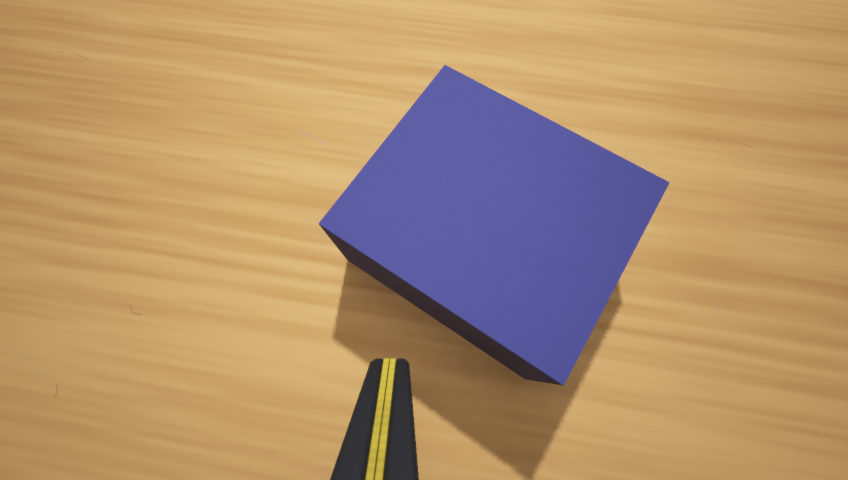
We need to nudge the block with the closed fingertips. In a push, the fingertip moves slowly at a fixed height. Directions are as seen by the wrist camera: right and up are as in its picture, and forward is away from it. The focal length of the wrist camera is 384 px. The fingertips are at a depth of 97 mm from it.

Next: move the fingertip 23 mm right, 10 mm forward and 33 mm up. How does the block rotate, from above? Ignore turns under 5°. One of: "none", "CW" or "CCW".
none

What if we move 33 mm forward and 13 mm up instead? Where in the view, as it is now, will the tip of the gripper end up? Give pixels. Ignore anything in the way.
(398, 294)
